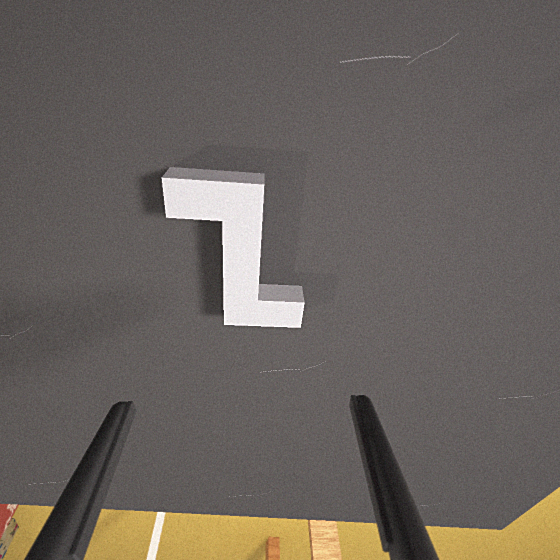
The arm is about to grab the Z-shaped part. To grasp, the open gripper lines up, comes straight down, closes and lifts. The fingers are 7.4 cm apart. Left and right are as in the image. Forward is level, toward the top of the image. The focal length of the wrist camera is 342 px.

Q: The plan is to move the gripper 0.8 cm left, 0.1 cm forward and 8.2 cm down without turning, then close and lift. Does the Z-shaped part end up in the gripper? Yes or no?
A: No

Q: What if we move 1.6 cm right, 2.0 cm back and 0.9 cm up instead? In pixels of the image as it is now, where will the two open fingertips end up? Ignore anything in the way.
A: [187, 460] and [393, 454]

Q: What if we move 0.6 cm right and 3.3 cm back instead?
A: [170, 456] and [355, 450]
